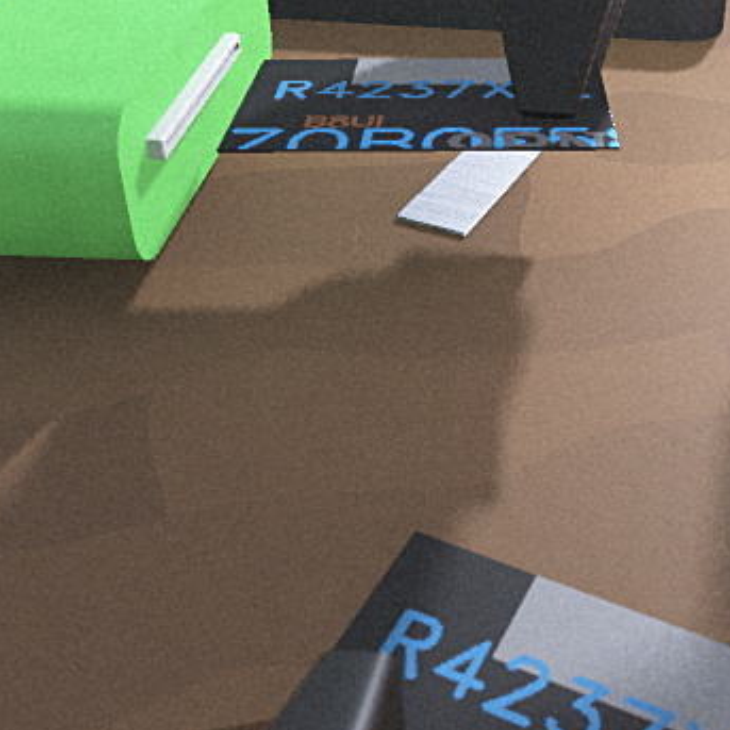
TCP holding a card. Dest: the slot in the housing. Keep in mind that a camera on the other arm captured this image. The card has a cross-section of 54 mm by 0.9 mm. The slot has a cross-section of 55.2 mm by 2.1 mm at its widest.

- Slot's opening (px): [206, 91]
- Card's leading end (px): [242, 101]
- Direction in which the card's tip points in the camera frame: [-1.00, 0.01, -0.06]
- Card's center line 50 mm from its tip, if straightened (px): [455, 109]
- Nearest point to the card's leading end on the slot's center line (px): [246, 92]
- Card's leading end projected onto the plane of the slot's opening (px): [201, 100]
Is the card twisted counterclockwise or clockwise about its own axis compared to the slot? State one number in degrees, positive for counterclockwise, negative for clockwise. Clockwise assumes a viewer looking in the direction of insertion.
-4
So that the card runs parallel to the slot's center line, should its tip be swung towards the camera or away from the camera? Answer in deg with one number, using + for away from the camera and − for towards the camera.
4
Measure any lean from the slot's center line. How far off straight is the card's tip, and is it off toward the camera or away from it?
4°, toward the camera
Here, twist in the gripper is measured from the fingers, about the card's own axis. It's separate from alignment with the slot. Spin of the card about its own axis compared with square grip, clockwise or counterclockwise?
Counterclockwise
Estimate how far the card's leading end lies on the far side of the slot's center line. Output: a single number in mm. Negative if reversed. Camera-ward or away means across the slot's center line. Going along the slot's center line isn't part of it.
-2.9
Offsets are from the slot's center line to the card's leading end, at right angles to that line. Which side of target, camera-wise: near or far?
Near.
